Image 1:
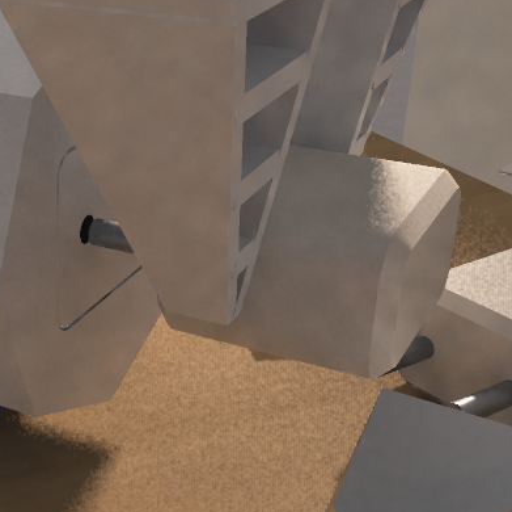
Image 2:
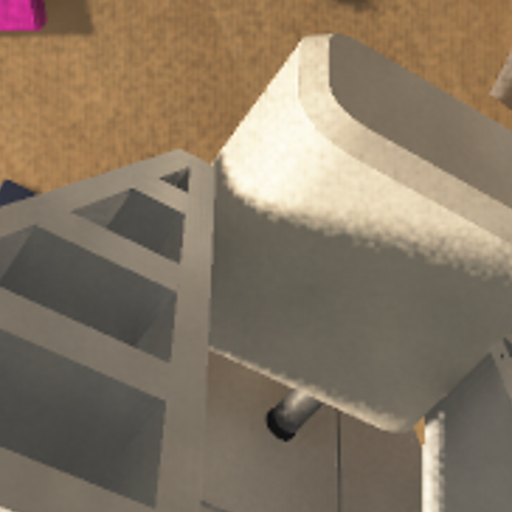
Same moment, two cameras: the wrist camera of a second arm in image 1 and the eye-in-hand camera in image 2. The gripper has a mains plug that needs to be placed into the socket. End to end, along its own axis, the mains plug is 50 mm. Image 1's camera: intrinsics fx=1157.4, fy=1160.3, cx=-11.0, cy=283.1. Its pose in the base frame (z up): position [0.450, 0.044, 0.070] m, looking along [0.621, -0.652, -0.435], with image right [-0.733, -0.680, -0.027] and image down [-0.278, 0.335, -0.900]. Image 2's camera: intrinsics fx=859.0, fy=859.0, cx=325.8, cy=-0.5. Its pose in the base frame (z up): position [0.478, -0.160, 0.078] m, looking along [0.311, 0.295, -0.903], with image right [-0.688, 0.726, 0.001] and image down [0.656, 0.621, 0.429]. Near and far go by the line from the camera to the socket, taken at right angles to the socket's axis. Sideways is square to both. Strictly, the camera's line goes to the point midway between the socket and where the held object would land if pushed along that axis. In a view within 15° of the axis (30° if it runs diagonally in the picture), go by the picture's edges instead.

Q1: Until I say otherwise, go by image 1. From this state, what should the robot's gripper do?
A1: It's lined up and straight, so guide it straight in.
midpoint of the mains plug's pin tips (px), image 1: [119, 211]
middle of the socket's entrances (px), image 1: [114, 209]
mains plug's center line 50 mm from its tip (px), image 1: [424, 273]
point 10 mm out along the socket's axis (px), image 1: [168, 221]
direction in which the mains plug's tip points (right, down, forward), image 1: [-0.84, -0.21, 0.50]
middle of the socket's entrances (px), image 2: [221, 397]
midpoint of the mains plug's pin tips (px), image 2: [225, 392]
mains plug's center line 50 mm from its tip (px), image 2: [448, 135]
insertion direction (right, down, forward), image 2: [-0.55, 0.75, 0.36]
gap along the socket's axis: 0.0010 m
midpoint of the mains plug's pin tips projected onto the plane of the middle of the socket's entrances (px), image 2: [222, 397]
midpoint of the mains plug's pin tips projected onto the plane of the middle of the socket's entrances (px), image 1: [113, 210]
